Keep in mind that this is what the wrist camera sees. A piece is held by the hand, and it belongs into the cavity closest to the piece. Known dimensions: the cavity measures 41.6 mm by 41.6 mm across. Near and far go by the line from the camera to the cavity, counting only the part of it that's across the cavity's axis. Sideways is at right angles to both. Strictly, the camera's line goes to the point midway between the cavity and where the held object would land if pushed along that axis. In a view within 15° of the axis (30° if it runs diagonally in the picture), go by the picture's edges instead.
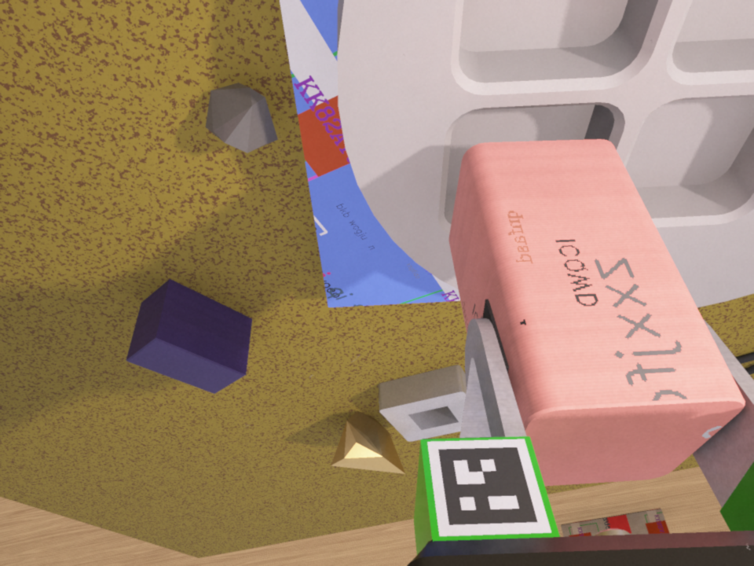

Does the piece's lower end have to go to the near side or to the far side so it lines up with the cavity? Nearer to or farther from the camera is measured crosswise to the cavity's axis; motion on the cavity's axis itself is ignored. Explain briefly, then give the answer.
Tip at (525, 198), cavity at (524, 177)
Gap along the axis ≈ 9.2 mm
Pushed straight in, it lands at (518, 175)
Its miss has a component of 4.2 px to the near side
Scale that way ≈ 2.67 px/mm
Offset = 4.2 / 2.67 = 1.6 mm
Answer: Far side
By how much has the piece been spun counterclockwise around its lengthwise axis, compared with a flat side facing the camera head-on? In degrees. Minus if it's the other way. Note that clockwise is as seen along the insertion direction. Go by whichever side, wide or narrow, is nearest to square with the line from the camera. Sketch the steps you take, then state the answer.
Across its tip, its midline runs from (456, 200) to (593, 196)
Square to the camera, that would run from (459, 221) to (596, 173)
So it's rolled about 25° clockwise
Answer: -25
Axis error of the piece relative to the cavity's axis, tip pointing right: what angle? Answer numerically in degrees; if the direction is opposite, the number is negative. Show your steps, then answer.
Tip at (525, 198)
50 mm back along its center line: (580, 364)
If it were straight, that would be at (575, 365)
The difference has a component of 4.9 px right
At about 5.05 px/mm, that's 4.9 / 5.05 = 1.0 mm
Its back end leans asin(1.0 / 50) = 1° that way, so its tip points left
Answer: -1
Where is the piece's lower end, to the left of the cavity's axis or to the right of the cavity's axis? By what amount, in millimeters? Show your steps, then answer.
Tip at (525, 198), cavity at (524, 177)
Gap along the axis ≈ 9.2 mm
Pushed straight in, it lands at (518, 175)
Its miss has a component of 5.1 px left
Scale that way ≈ 3.83 px/mm
Offset = 5.1 / 3.83 = 1.3 mm
Answer: Left, 1.3 mm
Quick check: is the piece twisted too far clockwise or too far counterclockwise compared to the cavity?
clockwise
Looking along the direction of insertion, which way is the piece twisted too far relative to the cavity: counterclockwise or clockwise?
clockwise
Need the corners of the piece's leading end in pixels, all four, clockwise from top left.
(466, 143), (617, 139), (573, 243), (448, 247)
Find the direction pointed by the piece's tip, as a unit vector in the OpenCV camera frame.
[-0.07, -0.78, 0.62]
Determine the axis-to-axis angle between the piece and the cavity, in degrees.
1°
